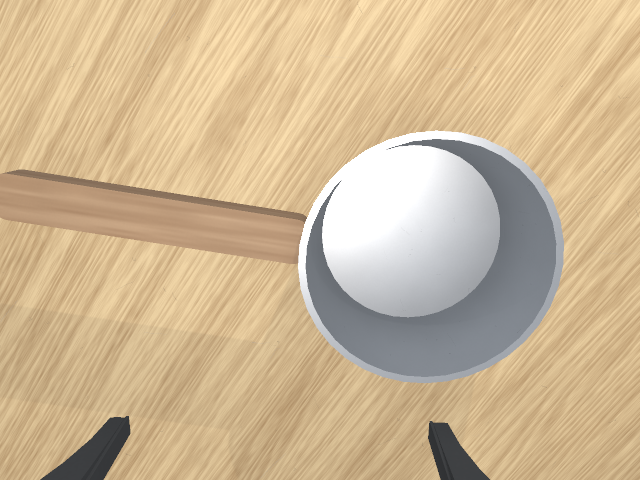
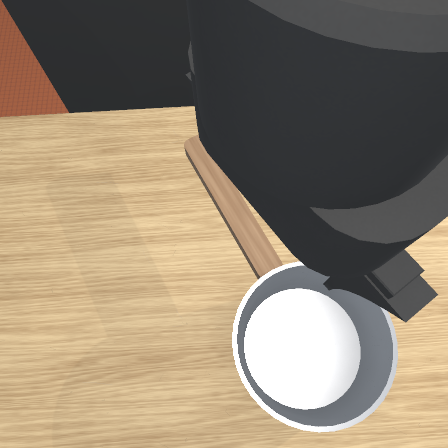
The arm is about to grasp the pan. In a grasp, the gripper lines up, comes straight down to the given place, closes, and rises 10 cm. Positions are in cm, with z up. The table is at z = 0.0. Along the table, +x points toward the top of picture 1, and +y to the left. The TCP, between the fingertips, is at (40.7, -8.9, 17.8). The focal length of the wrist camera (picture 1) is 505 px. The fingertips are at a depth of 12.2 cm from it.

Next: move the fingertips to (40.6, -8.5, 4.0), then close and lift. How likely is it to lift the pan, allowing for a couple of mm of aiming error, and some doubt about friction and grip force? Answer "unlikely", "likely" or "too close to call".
likely

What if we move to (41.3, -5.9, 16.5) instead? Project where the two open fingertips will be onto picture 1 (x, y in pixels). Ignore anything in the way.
(31, 374) and (302, 378)

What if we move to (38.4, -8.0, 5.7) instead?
(208, 311) and (357, 313)

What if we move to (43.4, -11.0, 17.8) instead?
(206, 321) and (525, 326)
